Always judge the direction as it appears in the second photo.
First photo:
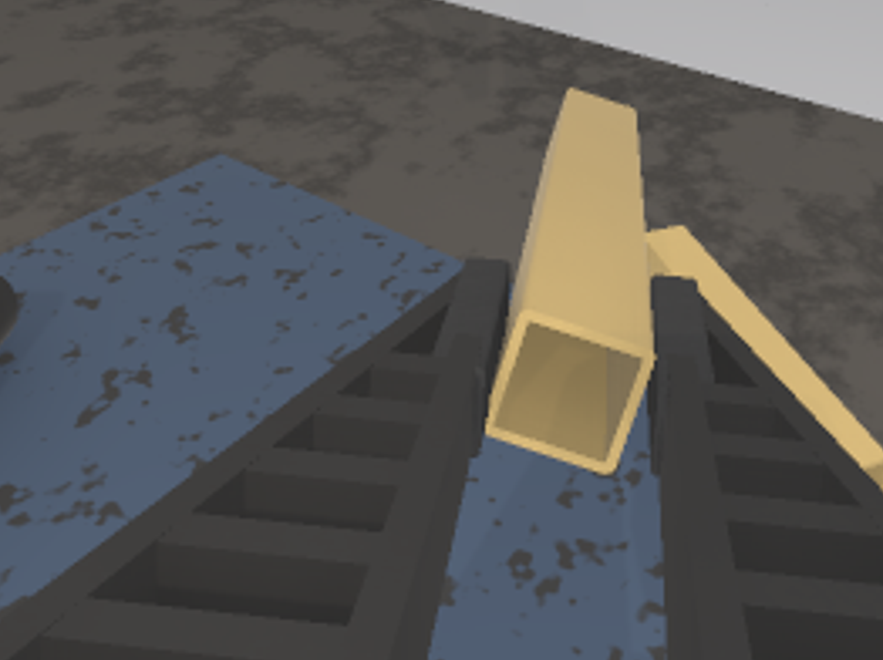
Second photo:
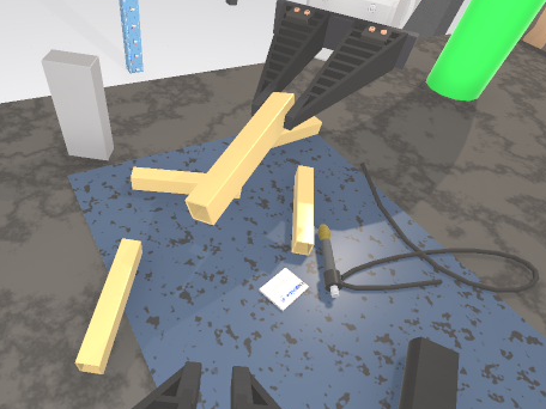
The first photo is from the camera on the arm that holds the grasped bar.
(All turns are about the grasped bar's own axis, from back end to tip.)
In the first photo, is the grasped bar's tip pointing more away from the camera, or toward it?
Away

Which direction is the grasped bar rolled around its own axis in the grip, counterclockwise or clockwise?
Counterclockwise
